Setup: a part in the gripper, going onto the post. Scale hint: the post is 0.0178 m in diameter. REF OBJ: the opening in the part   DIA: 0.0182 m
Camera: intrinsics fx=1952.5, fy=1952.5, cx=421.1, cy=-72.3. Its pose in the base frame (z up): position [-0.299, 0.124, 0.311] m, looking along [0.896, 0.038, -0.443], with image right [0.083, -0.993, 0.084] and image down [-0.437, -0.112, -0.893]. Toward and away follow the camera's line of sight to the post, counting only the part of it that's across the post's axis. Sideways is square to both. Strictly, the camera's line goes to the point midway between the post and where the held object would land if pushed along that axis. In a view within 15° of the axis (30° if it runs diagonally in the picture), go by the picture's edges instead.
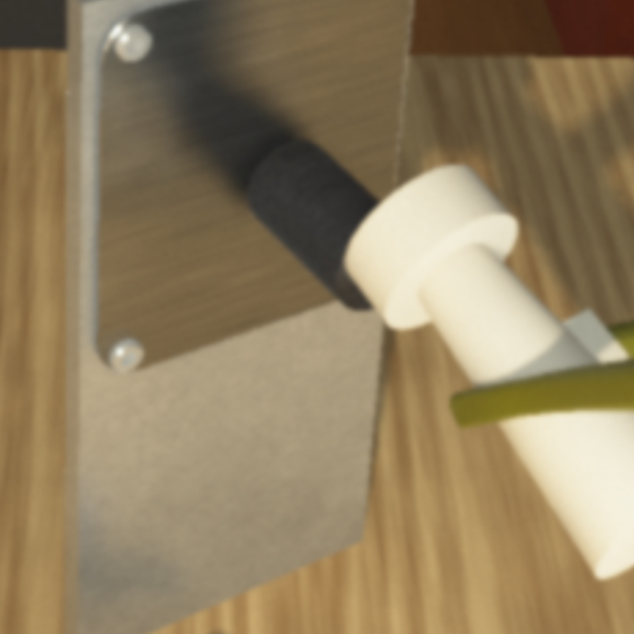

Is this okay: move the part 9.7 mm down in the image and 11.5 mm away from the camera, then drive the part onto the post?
Not yet. Tilt the part's rear end 8° up in the image and 17° towards the camera, pivoting on its leading end. Then make that move, and push it straight on.
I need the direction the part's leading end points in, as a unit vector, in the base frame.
[0.68, 0.67, 0.31]
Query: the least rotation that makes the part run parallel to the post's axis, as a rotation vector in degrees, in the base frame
[-12, 14, -5]
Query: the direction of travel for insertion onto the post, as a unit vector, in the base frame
[0.77, 0.64, 0.00]
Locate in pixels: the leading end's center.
(411, 220)
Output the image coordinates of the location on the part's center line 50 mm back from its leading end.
(595, 452)
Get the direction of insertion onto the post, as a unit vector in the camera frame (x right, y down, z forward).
[-0.57, -0.41, 0.71]
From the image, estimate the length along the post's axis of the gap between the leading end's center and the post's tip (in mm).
6.0 mm
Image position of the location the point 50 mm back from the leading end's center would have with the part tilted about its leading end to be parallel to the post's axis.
(599, 392)
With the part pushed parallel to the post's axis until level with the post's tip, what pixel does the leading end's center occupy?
(391, 202)
